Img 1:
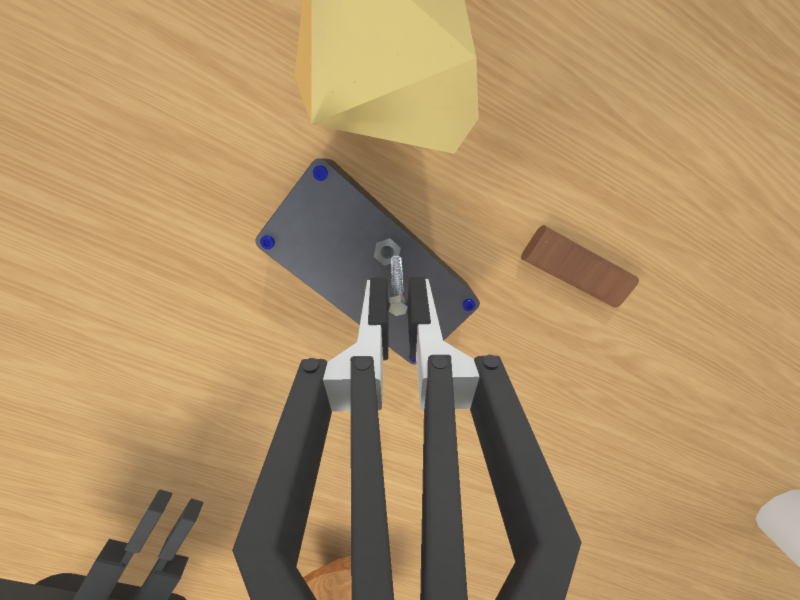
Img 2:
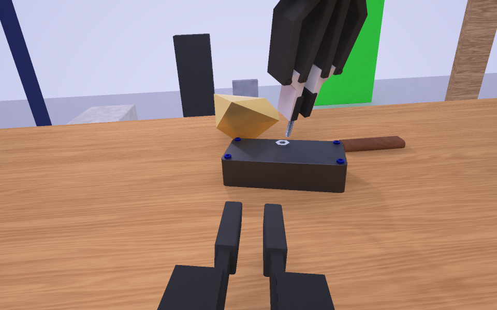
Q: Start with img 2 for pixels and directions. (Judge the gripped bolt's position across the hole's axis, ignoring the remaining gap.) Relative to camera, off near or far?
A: Far
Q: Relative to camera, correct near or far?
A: Near
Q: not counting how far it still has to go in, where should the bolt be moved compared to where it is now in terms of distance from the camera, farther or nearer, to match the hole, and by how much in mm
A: nearer, 1 mm
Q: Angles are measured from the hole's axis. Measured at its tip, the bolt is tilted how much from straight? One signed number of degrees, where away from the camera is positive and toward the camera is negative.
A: +17°
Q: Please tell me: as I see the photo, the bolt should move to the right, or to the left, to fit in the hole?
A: To the left
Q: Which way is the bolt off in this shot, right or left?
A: It's off to the right.
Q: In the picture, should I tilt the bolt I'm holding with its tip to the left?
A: No
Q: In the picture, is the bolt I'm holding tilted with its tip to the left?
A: Yes
